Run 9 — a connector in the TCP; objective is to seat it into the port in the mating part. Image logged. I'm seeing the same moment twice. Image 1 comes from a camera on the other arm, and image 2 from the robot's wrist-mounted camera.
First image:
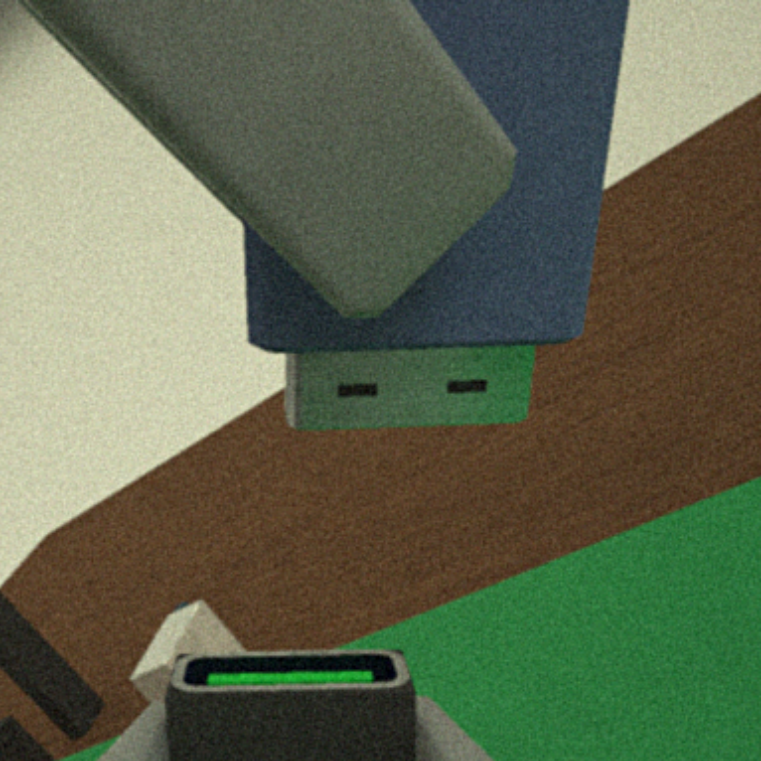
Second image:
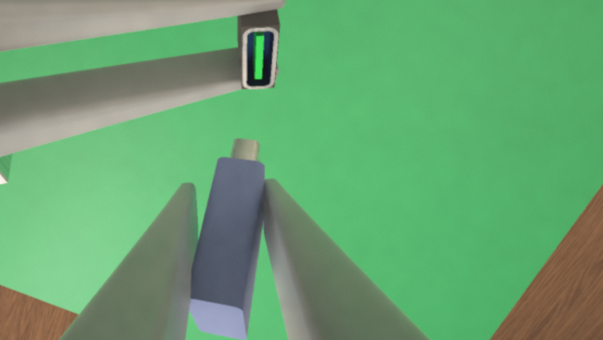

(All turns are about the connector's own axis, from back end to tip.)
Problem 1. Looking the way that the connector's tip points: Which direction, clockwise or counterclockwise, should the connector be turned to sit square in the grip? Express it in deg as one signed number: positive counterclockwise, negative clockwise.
-2.3
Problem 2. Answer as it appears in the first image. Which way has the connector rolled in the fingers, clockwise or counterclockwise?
counterclockwise
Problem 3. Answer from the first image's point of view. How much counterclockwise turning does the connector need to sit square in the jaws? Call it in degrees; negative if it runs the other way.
-2.3
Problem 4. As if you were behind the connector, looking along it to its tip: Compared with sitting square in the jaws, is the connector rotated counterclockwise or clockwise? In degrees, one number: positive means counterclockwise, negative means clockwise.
2.3
